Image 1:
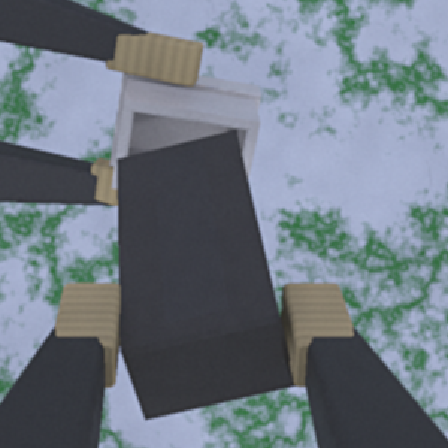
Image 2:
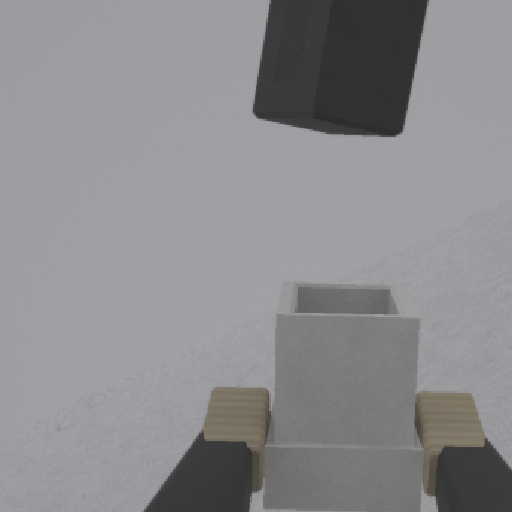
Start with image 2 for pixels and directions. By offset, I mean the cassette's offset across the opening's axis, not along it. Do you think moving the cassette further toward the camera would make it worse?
Yes

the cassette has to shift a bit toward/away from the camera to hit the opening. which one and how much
away, 1.2 mm

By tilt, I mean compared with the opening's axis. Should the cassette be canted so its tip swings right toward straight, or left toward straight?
Right

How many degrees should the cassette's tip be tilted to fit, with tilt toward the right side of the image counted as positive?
9°

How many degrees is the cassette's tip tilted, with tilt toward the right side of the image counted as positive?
-9°

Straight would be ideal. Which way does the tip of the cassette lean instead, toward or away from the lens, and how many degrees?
Toward the lens, 5°

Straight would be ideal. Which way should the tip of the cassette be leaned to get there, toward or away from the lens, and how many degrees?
Away from the lens, 5°

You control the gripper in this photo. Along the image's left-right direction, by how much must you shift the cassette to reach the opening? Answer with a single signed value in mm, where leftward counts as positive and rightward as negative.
-4.5 mm

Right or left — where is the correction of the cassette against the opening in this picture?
Right

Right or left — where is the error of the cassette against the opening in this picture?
Left
